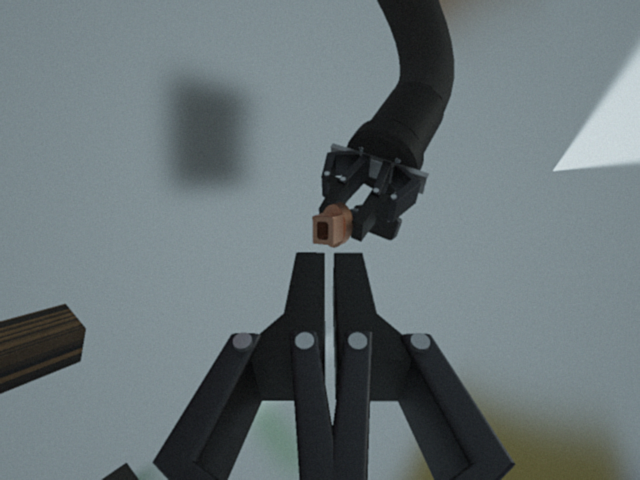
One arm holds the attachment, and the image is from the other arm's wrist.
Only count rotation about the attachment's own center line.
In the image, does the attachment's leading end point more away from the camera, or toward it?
Toward

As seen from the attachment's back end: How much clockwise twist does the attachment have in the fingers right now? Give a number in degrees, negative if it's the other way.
17
